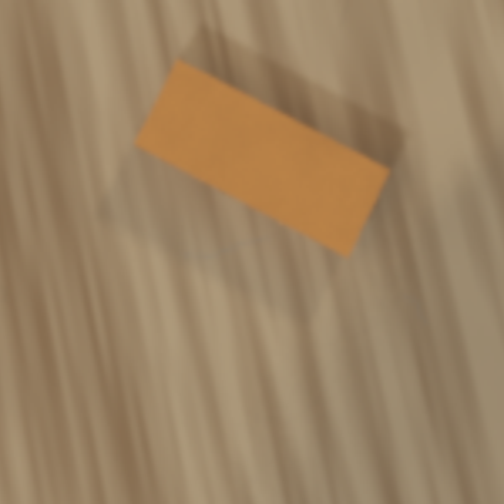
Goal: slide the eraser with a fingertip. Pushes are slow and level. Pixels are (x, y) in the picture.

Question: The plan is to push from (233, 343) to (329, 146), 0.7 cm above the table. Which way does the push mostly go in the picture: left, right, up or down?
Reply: up

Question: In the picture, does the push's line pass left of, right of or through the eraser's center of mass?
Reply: Right of it

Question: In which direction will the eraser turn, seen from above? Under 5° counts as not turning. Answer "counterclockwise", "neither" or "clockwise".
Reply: counterclockwise
